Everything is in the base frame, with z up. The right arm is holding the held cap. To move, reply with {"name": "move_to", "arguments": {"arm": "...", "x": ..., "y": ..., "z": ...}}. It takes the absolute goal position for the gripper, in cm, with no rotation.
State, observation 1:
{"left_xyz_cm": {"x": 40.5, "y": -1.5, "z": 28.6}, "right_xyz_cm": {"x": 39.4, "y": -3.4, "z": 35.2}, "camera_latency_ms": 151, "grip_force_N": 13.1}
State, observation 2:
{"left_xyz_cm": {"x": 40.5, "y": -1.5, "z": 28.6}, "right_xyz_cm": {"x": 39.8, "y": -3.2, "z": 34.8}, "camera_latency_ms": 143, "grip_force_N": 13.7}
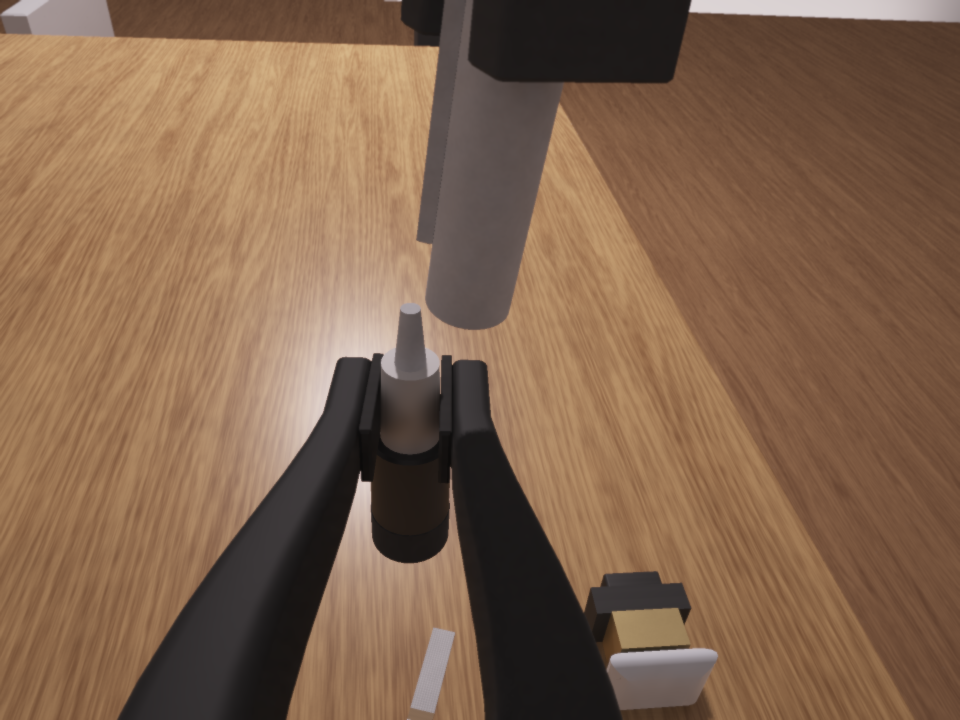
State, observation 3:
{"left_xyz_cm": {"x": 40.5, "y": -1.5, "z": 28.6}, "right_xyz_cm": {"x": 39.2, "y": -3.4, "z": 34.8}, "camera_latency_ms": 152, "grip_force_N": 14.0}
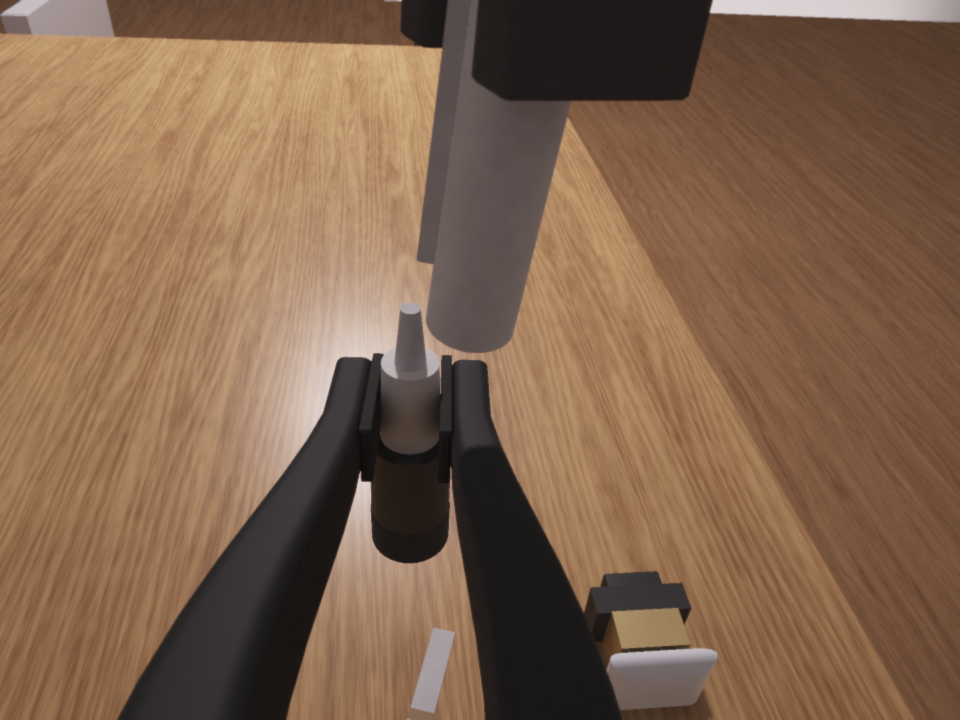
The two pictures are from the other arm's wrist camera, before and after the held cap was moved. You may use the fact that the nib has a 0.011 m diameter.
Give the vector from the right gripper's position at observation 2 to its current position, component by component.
{"x": -0.6, "y": -0.2, "z": 0.0}
